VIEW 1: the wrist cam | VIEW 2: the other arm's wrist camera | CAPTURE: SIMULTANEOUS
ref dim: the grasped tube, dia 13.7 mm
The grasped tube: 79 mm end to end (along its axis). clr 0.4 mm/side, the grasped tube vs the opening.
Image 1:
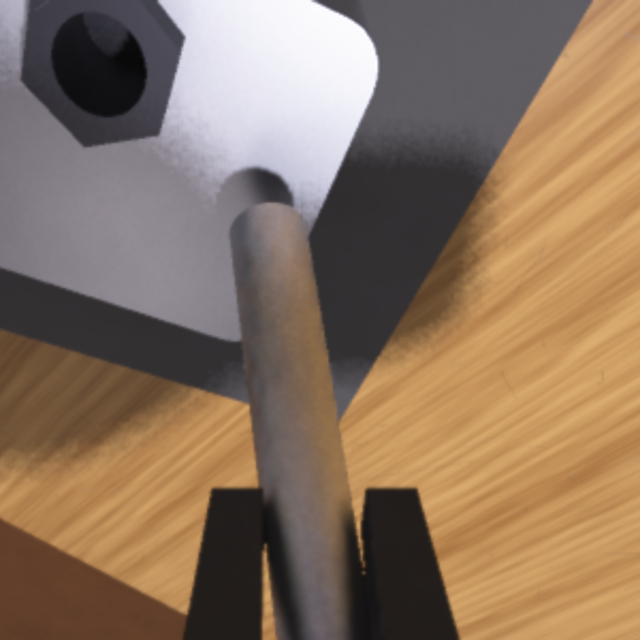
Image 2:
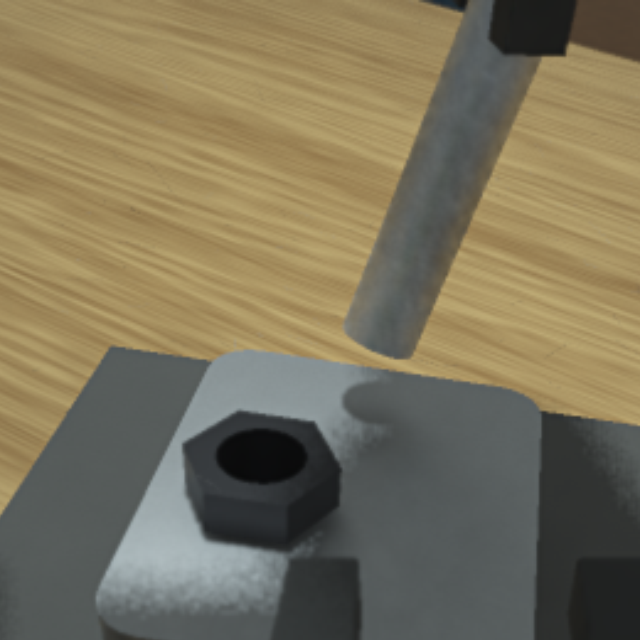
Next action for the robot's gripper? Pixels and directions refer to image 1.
Tilt the grasped tube's rear end 12° left and 18° closer to the camera, pivoting on its tip. Move the grasped tube 32 mm left and 17 mm closer to the camera. Then guide it straight in.

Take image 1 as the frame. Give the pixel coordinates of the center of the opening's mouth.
(99, 67)

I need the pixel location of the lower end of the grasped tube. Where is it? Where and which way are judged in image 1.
(267, 232)

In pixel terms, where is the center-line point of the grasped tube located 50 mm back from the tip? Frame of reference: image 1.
(304, 491)

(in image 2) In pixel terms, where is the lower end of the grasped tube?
(377, 340)

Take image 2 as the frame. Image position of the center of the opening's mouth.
(261, 455)

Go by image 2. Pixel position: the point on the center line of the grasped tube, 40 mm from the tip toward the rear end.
(470, 115)

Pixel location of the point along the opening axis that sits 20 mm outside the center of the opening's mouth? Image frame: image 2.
(260, 344)

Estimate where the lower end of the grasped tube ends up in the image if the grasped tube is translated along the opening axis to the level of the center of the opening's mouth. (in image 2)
(376, 359)

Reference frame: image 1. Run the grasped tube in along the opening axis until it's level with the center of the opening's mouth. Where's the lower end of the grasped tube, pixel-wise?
(268, 222)

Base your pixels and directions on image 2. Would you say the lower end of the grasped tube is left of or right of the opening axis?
Right
